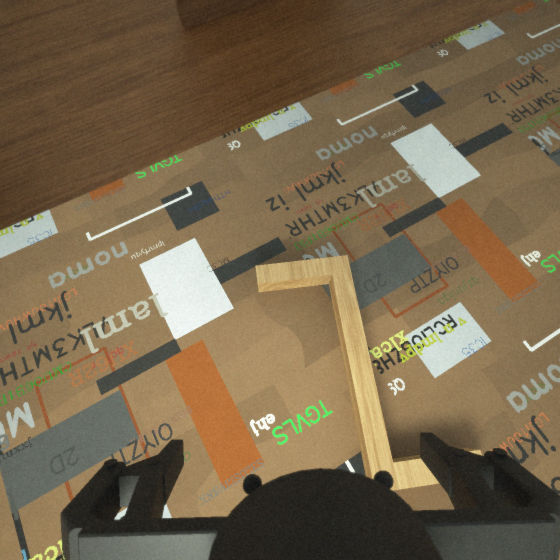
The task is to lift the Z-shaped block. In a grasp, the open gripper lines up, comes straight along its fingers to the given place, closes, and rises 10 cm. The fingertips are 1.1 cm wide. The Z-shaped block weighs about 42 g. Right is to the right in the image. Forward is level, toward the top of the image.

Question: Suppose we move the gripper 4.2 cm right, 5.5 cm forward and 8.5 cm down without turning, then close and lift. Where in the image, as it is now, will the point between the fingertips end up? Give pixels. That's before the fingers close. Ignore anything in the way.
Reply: (353, 354)

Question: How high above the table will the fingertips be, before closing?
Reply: 0.8 cm

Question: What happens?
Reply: It's held firmly, and lifts cleanly.

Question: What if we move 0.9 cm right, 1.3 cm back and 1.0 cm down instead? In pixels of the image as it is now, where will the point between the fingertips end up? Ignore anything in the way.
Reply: (321, 479)

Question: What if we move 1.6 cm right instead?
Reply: (339, 448)
